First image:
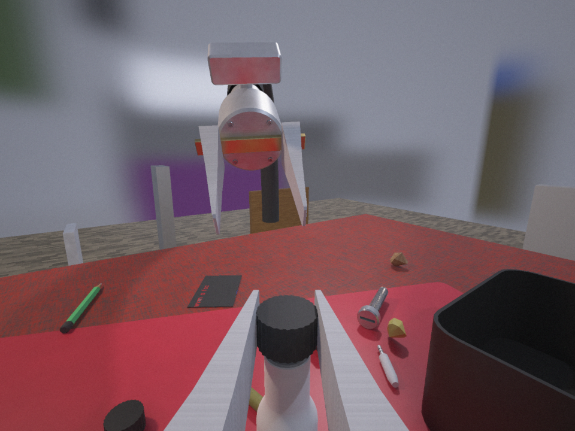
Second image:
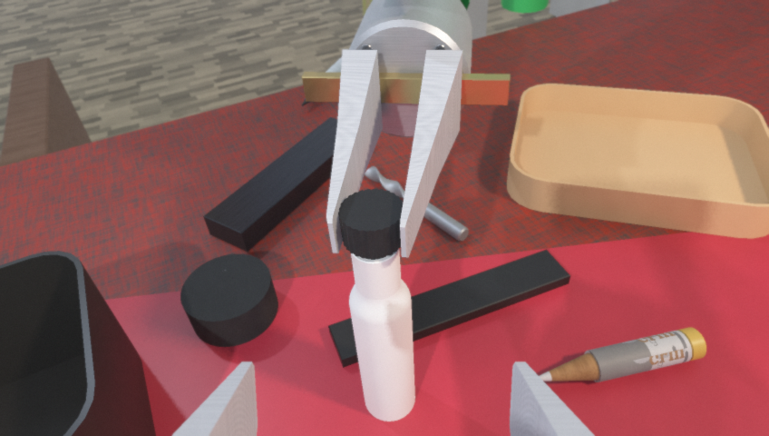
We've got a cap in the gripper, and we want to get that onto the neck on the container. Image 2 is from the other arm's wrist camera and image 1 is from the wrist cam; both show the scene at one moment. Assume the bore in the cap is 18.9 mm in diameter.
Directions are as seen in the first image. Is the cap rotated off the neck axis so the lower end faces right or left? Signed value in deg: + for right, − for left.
0
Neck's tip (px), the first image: [287, 351]
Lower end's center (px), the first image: [286, 341]
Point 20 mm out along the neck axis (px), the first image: [287, 303]
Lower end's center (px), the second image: [374, 236]
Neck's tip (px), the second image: [374, 245]
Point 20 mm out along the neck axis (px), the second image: [370, 202]
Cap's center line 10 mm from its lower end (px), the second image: [371, 215]
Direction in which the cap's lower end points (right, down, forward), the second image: [0.06, 0.75, 0.65]
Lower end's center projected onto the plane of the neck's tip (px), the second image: [374, 245]
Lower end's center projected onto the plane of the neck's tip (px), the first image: [286, 351]

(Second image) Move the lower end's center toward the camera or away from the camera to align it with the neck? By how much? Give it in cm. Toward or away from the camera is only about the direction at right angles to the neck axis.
0.00 cm
